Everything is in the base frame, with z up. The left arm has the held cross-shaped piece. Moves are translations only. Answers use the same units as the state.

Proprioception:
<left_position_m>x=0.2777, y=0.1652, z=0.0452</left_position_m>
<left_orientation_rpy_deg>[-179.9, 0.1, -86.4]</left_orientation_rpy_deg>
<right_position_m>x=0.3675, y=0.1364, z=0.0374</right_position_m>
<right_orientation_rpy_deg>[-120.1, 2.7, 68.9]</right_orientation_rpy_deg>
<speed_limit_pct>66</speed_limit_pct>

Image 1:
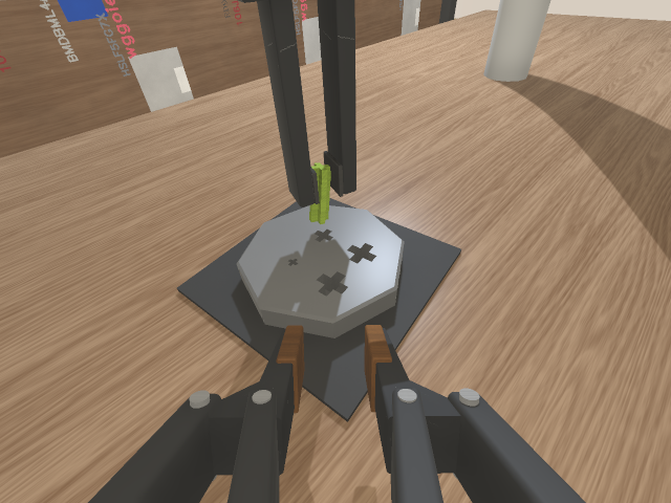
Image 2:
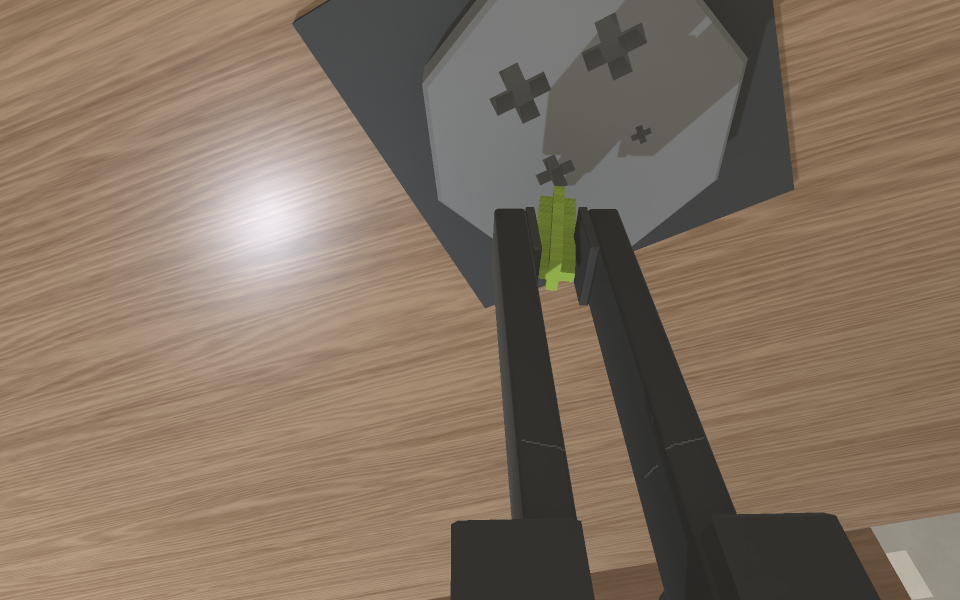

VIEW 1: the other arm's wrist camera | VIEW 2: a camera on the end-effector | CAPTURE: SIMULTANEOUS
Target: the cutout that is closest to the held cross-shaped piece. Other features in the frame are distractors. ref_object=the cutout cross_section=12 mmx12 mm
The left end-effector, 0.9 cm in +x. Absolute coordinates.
x=0.2867, y=0.1652, z=0.0452
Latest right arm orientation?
[-120.1, 2.7, 68.9]
